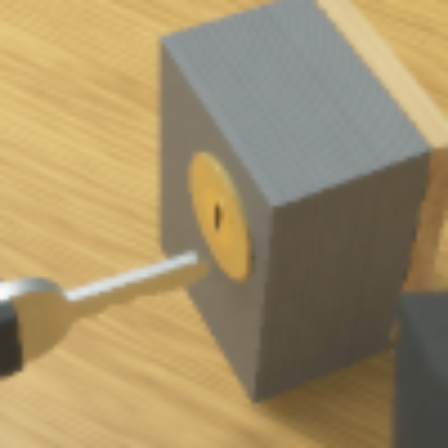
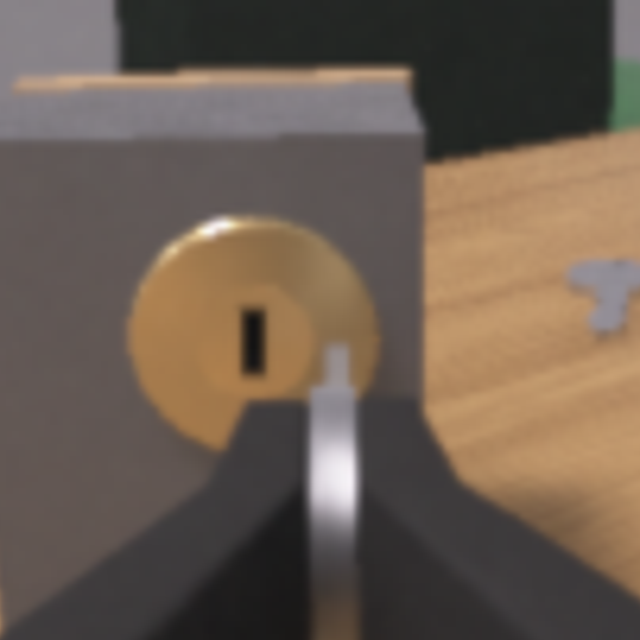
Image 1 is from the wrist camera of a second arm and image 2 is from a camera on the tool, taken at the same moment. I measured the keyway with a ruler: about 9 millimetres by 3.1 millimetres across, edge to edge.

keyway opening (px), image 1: (217, 218)
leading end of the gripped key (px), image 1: (206, 264)
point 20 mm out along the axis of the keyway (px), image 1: (135, 246)
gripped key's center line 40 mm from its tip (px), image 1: (33, 319)
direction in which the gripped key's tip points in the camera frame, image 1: [0.92, -0.25, 0.31]
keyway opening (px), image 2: (253, 342)
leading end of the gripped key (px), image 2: (338, 372)
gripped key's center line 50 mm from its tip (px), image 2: (335, 567)
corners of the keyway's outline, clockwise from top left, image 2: (239, 306), (265, 306), (267, 377), (241, 378)
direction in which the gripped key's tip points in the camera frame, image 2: [0.01, -0.15, 0.99]
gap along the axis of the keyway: 7 mm
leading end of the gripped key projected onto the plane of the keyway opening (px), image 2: (337, 350)
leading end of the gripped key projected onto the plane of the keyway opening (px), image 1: (237, 253)

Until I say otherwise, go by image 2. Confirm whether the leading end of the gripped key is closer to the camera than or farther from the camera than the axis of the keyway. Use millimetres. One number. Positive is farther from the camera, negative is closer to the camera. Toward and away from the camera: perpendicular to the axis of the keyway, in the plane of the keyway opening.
+1
